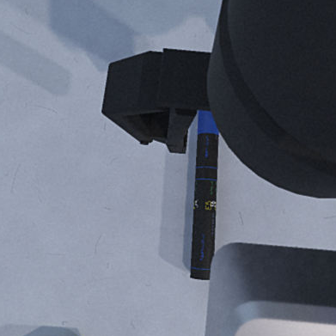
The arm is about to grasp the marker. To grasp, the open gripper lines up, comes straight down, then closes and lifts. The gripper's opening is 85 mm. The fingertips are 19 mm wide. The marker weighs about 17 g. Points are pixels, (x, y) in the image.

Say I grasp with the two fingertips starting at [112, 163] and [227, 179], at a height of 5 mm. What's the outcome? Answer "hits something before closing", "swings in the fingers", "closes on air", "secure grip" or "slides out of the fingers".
secure grip
